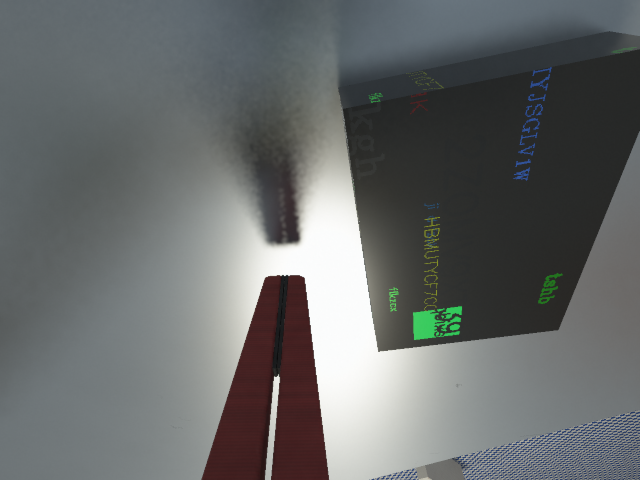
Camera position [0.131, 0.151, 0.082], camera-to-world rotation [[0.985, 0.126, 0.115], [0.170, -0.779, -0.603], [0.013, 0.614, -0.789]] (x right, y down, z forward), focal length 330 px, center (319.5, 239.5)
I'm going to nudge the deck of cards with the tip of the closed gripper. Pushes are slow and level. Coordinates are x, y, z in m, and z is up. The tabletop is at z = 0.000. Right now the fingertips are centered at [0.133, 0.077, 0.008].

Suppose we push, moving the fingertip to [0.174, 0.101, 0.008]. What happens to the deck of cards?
It slides along with almost no turn.

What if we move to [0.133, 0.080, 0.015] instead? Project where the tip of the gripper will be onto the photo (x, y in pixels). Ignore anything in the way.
[284, 291]
